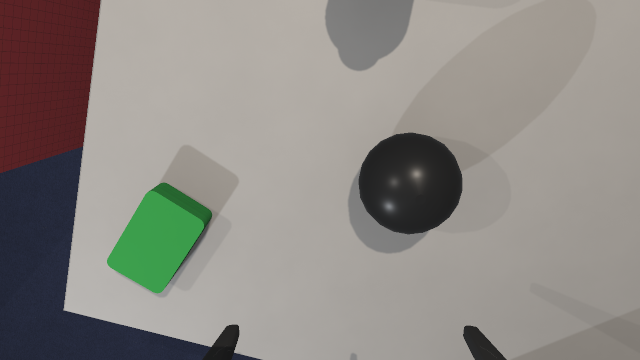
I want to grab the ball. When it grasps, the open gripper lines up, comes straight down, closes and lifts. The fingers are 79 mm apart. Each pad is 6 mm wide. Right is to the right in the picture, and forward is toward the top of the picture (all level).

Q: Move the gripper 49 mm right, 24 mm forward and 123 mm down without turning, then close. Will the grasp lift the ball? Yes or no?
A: No

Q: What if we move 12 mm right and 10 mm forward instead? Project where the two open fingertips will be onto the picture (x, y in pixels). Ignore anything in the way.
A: [273, 304] and [503, 305]

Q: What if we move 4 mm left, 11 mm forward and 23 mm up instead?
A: [206, 348] and [478, 349]
